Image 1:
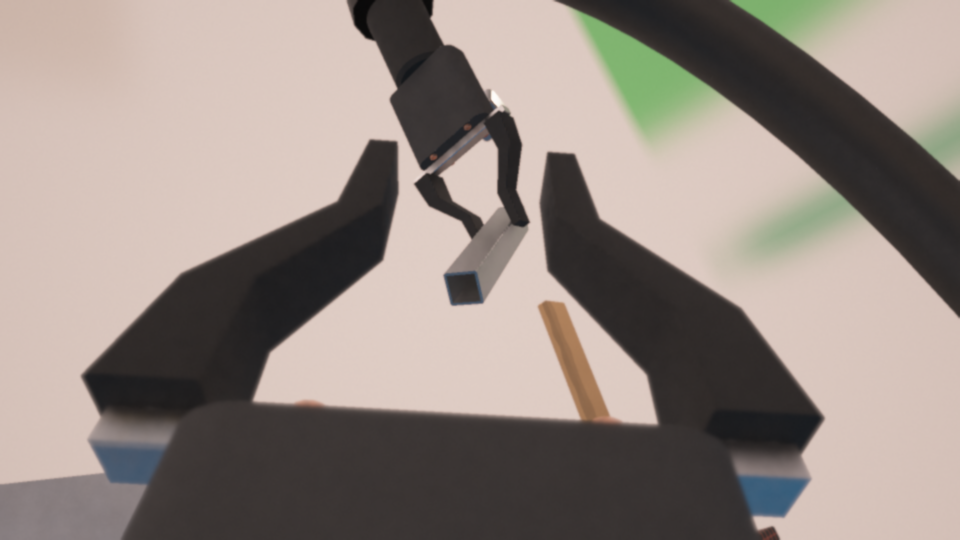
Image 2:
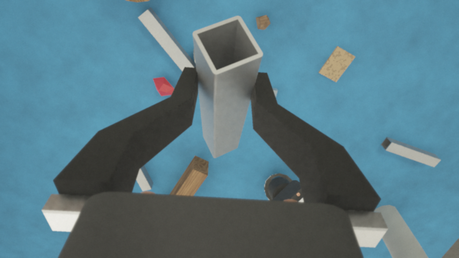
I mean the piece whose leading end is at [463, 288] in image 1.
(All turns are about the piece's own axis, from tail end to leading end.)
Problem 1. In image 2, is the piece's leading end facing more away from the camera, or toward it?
Away
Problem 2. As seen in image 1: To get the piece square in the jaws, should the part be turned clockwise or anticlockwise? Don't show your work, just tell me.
Anticlockwise
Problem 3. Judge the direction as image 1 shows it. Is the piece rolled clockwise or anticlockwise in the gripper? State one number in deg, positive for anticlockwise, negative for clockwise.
-29
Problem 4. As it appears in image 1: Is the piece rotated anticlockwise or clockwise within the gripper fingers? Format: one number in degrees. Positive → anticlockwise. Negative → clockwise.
-29
